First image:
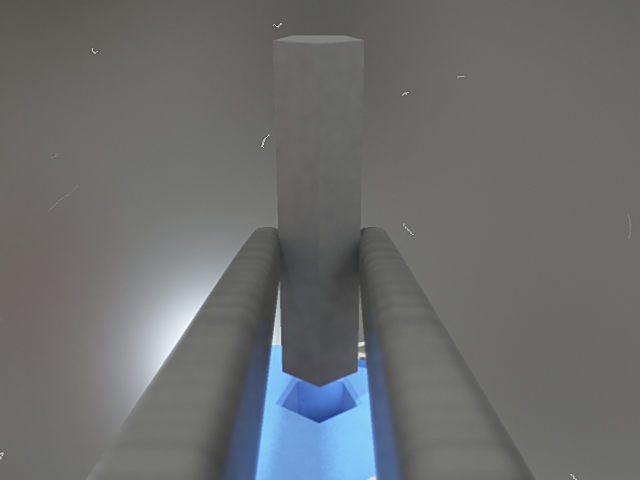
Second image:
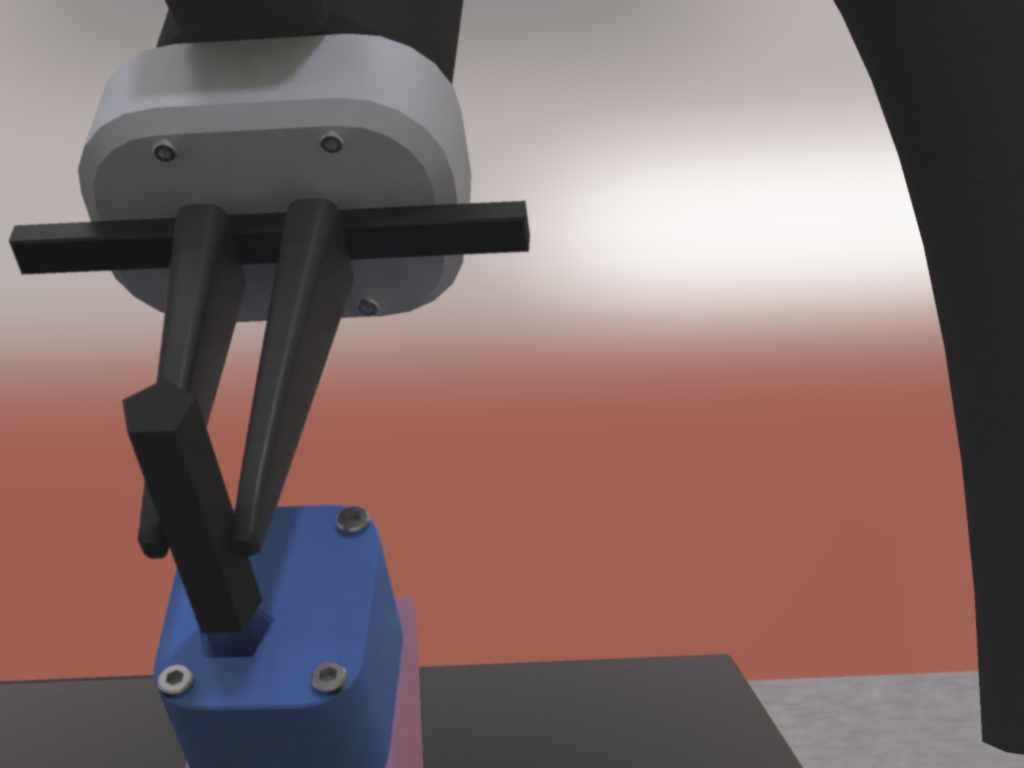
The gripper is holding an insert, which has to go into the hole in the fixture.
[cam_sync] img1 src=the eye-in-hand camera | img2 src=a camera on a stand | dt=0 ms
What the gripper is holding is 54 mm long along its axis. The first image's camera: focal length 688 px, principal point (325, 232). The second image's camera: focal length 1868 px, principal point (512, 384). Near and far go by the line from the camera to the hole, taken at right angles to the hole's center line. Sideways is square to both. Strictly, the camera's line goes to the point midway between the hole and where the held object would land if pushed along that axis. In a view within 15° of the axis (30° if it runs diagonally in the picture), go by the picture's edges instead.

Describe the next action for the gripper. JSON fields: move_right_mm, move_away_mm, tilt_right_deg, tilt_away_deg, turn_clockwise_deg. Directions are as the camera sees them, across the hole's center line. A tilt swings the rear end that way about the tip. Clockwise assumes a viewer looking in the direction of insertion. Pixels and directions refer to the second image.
{"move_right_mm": 0.0, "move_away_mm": -0.1, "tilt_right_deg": 0, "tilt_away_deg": 0, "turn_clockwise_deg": 0}
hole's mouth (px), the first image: (319, 395)
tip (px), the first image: (320, 365)
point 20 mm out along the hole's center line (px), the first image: (319, 291)
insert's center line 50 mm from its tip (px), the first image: (318, 64)
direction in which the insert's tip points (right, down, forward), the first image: [0.00, 0.93, 0.36]
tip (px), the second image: (227, 609)
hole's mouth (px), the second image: (234, 630)
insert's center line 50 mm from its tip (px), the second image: (162, 422)
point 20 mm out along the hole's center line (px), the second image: (210, 562)
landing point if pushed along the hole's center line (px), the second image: (234, 630)
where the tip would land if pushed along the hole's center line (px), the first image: (320, 395)
